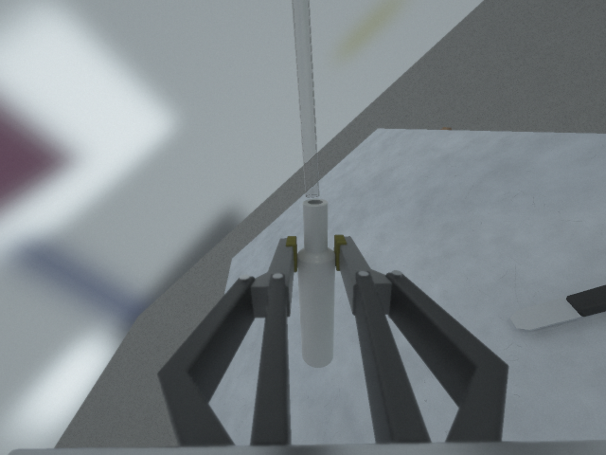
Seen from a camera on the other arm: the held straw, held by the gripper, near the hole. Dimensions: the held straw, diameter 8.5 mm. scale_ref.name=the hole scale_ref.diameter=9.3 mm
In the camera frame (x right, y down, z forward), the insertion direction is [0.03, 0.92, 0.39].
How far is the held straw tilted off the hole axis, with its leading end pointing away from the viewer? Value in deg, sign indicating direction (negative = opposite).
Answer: -3

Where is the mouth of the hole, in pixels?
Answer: (315,202)

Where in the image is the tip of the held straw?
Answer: (312,195)

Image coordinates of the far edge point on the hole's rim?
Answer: (315,199)

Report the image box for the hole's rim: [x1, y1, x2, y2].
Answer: [307, 199, 322, 204]

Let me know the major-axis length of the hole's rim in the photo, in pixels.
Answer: 15 px

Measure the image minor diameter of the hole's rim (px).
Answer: 5 px

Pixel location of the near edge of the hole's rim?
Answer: (315,204)

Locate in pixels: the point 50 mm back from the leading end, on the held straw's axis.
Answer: (306,104)

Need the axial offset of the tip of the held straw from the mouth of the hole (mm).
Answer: 3.7 mm

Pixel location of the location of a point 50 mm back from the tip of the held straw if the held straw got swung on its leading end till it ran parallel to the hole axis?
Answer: (310,103)

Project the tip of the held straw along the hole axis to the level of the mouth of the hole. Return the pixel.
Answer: (312,201)

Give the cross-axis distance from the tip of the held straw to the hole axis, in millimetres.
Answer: 1.7 mm
